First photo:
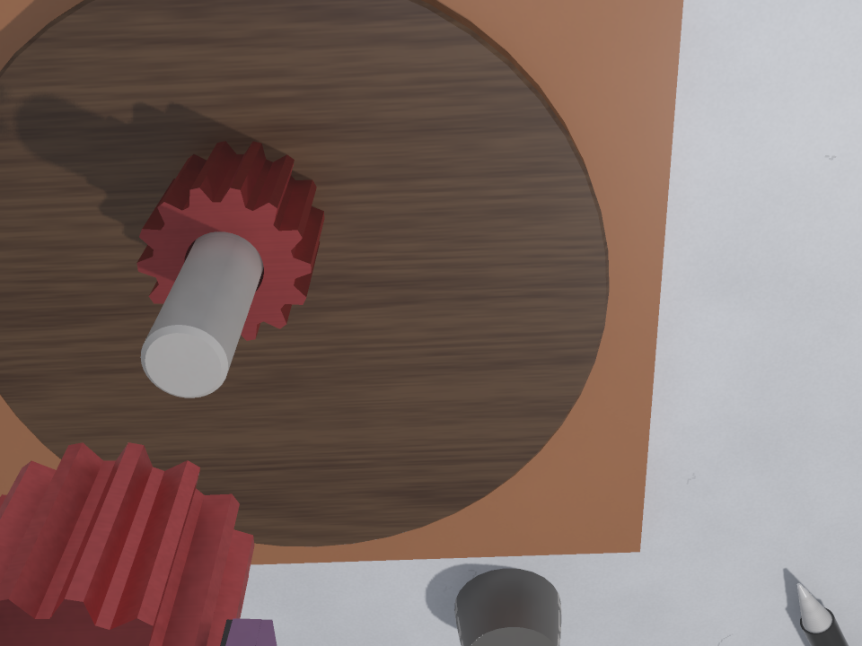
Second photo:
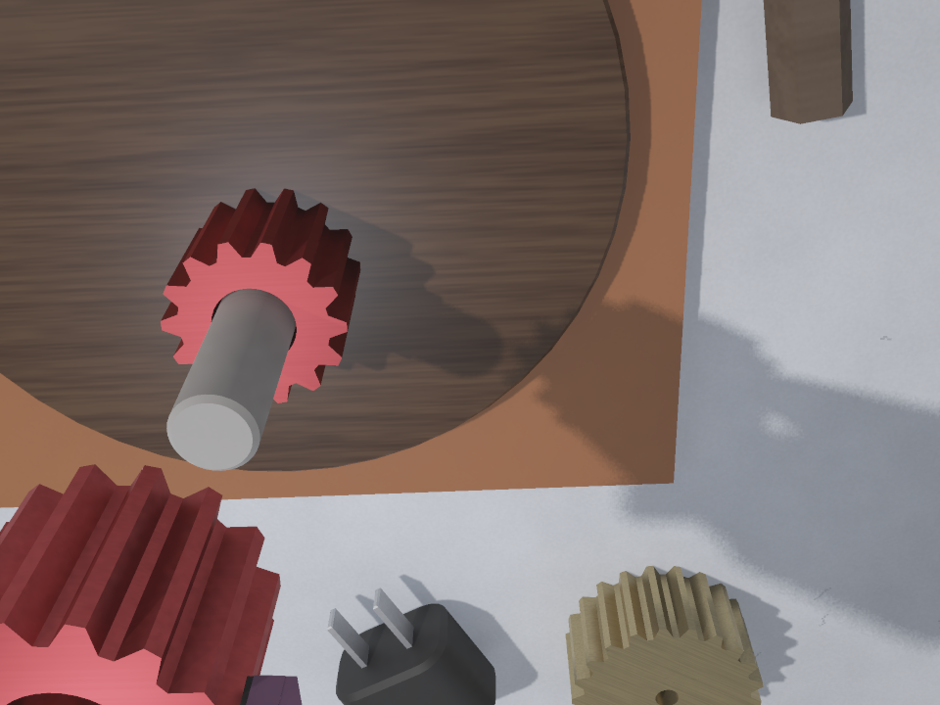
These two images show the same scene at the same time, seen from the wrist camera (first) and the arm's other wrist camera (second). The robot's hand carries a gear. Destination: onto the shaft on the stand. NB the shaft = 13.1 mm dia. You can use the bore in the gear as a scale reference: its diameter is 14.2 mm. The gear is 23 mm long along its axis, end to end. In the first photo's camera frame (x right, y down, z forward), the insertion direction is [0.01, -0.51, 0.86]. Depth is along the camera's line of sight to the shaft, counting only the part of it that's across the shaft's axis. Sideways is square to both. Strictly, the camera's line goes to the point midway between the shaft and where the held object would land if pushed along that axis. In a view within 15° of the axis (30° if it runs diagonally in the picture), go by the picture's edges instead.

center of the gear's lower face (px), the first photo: [127, 540]
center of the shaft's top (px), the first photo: [183, 365]
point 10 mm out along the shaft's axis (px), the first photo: [167, 404]
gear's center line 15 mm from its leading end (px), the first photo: [91, 639]
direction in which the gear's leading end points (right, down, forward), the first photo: [-0.01, -0.52, 0.85]
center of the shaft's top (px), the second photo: [212, 437]
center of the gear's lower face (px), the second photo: [141, 577]
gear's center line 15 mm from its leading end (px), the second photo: [96, 679]
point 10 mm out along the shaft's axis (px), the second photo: [195, 480]
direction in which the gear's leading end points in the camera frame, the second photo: [0.02, -0.49, 0.87]
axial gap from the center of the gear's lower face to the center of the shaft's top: 0.033 m
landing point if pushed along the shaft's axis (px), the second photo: [207, 412]
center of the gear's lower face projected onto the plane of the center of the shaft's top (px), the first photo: [187, 388]
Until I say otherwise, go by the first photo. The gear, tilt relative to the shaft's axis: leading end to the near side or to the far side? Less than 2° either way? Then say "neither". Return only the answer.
neither
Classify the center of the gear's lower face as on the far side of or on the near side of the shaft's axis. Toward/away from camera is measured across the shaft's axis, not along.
far side
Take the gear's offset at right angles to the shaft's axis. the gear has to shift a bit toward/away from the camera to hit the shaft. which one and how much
toward, 4 mm
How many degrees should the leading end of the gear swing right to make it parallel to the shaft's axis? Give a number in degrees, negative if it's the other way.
1
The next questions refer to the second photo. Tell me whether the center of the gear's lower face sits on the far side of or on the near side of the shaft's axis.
near side
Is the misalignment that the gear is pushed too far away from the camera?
No
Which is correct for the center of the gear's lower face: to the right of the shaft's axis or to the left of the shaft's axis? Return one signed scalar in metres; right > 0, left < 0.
-0.002
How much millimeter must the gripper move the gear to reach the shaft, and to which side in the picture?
2 mm to the right
